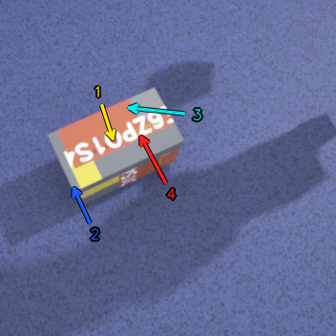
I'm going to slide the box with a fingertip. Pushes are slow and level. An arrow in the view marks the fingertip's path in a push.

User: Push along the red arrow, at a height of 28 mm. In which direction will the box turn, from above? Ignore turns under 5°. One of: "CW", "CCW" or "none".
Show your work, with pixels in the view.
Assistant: The push goes from (165, 182) to (141, 136).
In the view, it goes mostly up.
The center of mass is at (116, 149).
The push's line passes right of the center of mass.
Pushing up, right of the center of mass, turns it counterclockwise.
Answer: CCW
